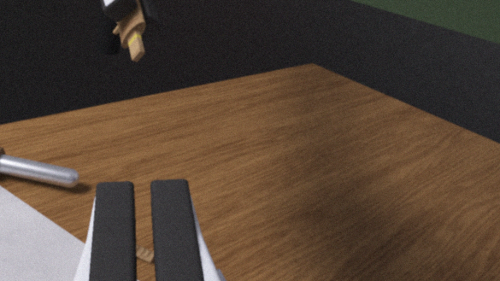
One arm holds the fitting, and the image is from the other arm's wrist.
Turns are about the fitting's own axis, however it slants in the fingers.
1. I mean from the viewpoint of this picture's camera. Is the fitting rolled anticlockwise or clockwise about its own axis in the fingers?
Anticlockwise
